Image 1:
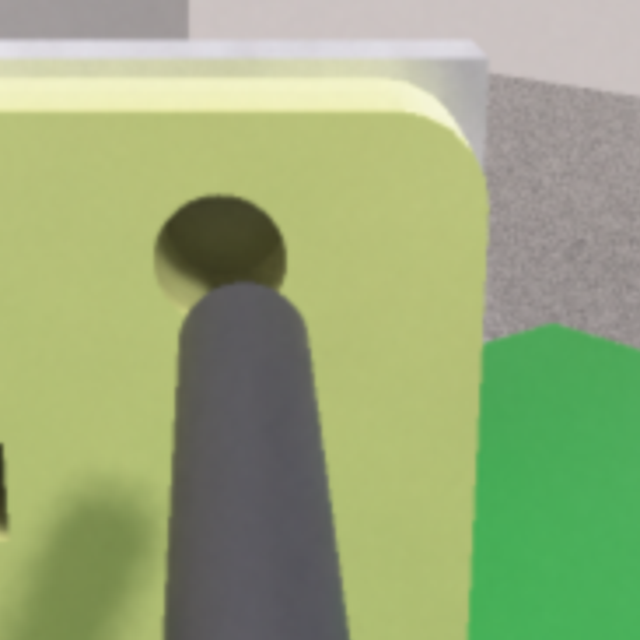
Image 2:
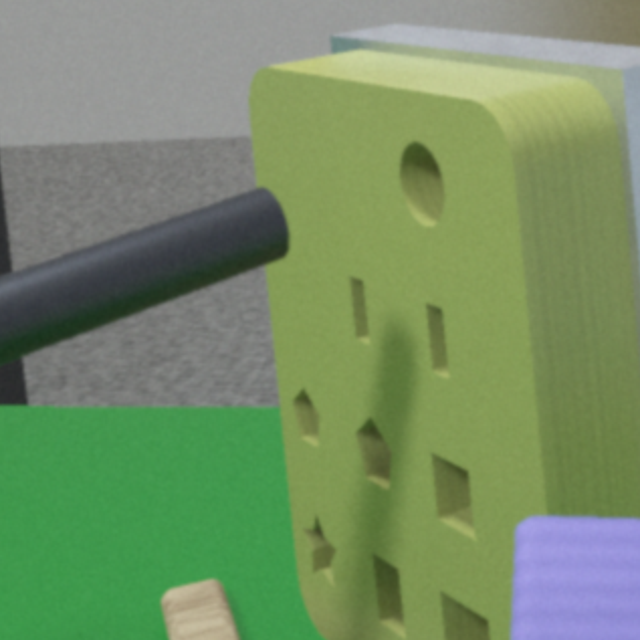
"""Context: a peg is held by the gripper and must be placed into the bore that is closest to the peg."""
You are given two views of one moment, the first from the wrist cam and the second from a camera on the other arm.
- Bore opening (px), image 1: (220, 260)
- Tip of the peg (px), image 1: (243, 344)
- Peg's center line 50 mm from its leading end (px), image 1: (254, 607)
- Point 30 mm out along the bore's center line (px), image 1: (212, 333)
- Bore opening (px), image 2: (421, 183)
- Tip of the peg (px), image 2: (270, 223)
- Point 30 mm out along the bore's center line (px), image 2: (288, 216)
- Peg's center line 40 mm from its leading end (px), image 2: (66, 296)
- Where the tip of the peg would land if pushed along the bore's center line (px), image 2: (430, 184)
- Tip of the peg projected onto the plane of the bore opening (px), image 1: (247, 257)
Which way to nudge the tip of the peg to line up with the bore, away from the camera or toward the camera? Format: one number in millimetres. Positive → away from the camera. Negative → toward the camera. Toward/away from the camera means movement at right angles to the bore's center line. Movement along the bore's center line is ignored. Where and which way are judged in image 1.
0.7
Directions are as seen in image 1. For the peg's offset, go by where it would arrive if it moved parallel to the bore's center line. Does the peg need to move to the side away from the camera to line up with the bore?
Yes
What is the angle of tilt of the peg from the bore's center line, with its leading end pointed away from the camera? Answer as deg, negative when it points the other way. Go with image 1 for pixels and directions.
-5
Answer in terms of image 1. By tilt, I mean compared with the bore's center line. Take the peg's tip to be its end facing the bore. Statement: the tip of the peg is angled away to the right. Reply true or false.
false
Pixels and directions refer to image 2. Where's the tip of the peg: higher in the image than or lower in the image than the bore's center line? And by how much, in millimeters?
Lower, 0.4 mm
